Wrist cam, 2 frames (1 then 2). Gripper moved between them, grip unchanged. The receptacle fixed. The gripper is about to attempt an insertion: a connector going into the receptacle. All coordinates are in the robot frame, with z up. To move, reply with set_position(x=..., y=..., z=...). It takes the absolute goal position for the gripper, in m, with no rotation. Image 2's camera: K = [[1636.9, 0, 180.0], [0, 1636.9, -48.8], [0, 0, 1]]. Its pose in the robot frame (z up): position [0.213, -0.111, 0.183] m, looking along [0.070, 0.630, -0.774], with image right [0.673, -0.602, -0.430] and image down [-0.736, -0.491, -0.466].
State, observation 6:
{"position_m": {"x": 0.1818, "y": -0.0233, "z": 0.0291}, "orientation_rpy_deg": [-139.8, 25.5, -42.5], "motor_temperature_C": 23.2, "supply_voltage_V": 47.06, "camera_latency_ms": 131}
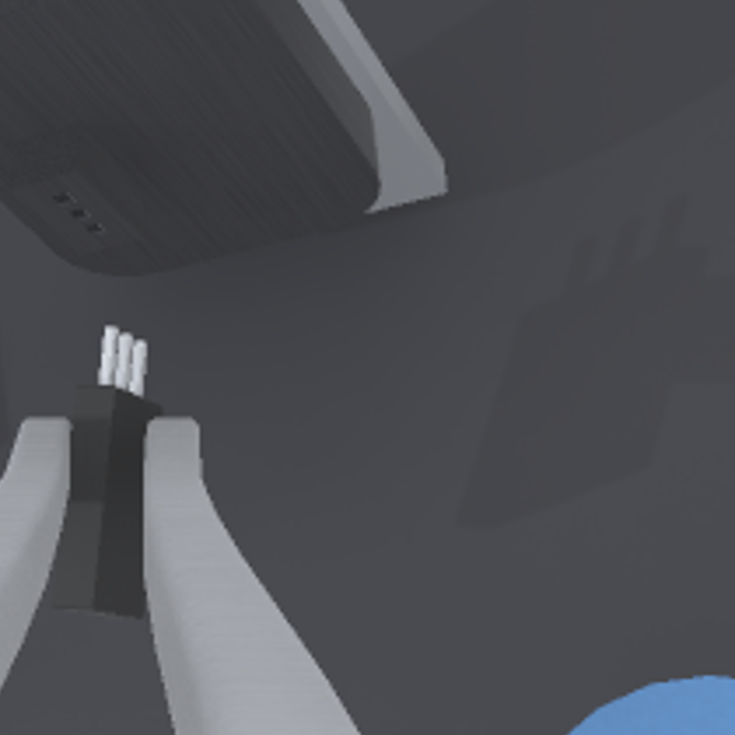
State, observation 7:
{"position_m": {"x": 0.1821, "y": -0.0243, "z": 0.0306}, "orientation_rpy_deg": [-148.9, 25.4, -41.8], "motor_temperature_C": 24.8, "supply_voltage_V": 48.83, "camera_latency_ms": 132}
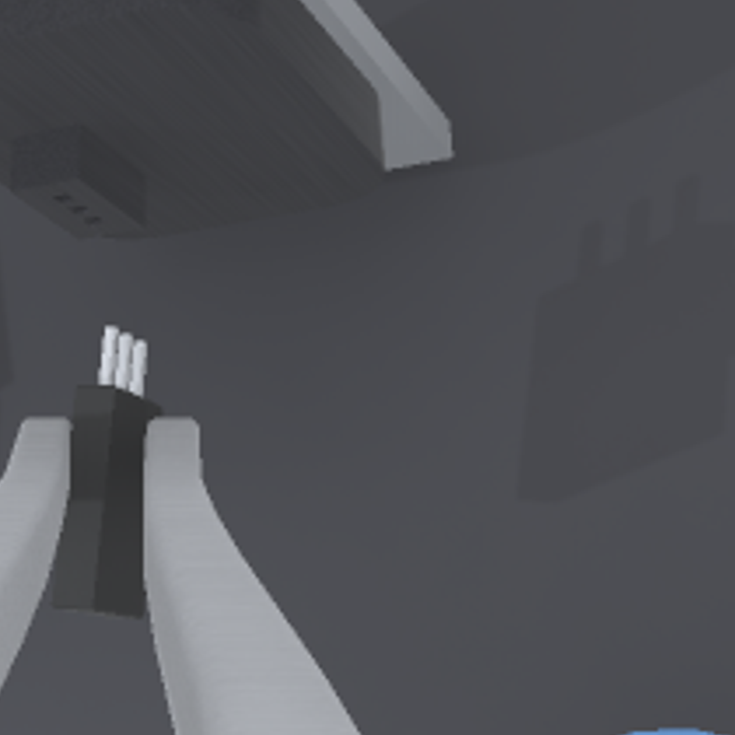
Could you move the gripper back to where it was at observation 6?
set_position(x=0.1818, y=-0.0233, z=0.0291)

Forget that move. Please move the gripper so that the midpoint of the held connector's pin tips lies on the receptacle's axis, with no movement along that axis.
set_position(x=0.1797, y=-0.0222, z=0.0360)
